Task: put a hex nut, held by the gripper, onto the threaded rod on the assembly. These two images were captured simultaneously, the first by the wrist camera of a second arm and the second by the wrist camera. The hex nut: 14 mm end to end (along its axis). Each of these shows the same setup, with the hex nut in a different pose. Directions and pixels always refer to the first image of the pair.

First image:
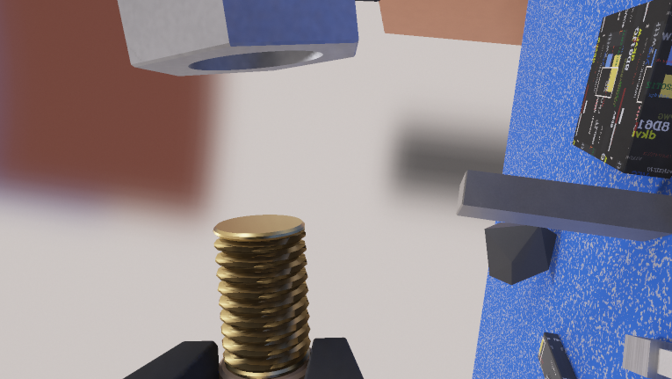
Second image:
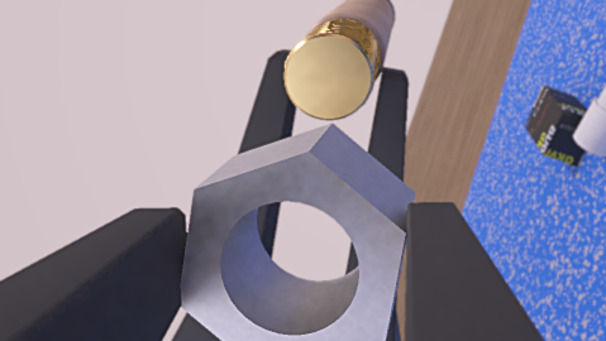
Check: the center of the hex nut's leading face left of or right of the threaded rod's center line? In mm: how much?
1.0 mm right
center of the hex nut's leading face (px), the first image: (257, 61)
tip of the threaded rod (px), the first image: (259, 223)

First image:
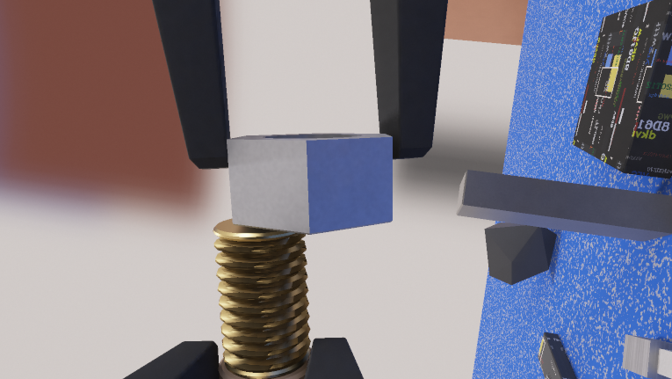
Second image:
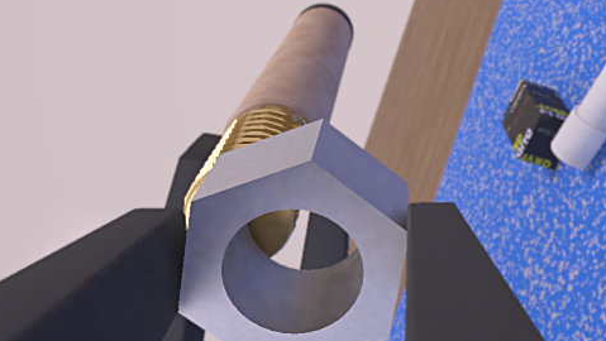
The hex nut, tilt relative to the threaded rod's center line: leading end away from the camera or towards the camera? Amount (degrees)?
0 deg
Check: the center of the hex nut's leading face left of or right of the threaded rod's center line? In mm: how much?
9.7 mm right
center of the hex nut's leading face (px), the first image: (315, 214)
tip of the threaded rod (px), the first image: (259, 223)

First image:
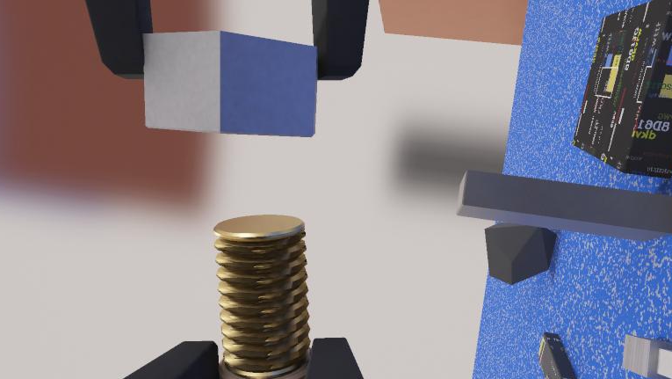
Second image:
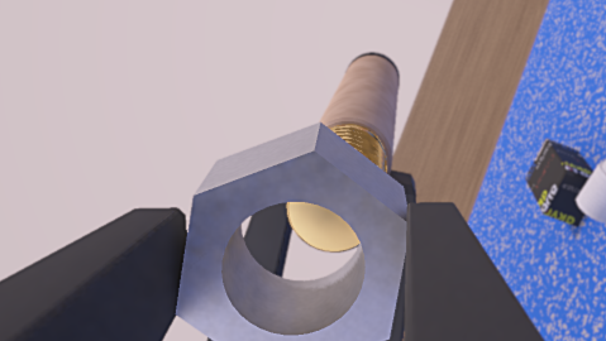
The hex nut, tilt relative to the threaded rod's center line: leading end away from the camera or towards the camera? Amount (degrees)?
0 deg
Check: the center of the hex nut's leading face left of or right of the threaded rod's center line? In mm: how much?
2.5 mm left
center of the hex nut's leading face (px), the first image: (239, 131)
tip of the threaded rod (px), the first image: (259, 223)

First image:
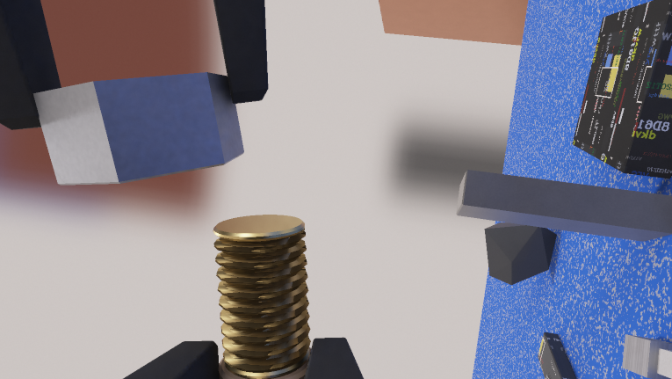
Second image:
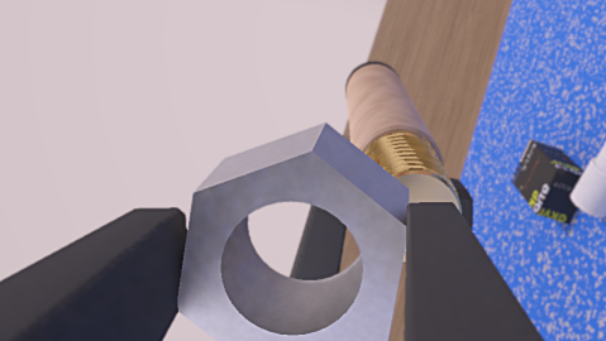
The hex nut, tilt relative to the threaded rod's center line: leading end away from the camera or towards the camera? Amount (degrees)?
0 deg
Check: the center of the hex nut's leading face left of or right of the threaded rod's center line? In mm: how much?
15.4 mm left
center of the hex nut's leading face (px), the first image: (160, 168)
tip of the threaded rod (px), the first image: (259, 223)
